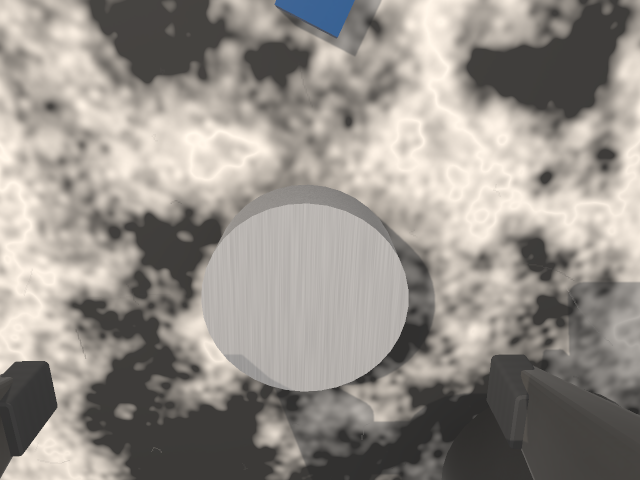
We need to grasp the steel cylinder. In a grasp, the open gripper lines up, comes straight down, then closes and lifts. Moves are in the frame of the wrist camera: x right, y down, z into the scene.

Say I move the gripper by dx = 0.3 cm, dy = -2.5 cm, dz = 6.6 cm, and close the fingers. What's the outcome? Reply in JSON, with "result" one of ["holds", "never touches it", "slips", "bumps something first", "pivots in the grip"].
{"result": "holds"}

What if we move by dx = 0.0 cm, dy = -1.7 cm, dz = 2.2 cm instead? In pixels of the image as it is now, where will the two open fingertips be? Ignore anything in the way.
(97, 296) and (461, 291)

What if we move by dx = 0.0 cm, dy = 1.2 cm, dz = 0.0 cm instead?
(54, 440) and (488, 434)

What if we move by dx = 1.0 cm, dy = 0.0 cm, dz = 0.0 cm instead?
(98, 384) and (532, 378)

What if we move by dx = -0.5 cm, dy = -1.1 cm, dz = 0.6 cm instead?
(46, 329) and (458, 324)

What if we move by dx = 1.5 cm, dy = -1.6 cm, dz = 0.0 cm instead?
(125, 311) and (559, 305)
